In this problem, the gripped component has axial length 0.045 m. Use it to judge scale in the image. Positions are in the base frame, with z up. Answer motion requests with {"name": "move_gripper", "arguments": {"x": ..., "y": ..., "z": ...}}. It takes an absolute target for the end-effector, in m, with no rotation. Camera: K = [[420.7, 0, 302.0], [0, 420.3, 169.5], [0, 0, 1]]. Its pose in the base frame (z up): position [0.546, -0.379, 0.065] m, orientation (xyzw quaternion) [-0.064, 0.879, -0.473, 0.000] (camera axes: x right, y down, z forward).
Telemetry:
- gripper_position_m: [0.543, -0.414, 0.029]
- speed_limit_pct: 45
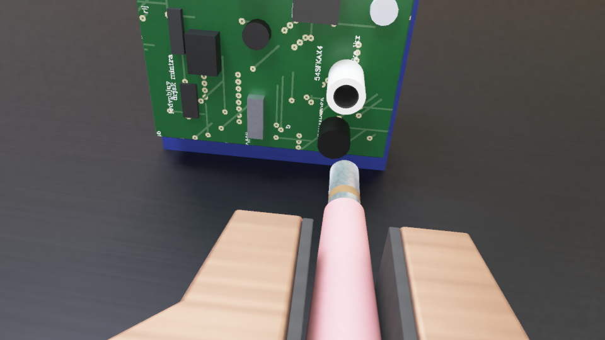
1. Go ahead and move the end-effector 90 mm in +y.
{"name": "move_gripper", "arguments": {"x": 0.543, "y": -0.324, "z": 0.029}}
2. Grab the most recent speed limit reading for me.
45%
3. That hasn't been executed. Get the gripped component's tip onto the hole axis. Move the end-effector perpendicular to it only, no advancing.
{"name": "move_gripper", "arguments": {"x": 0.543, "y": -0.414, "z": 0.030}}
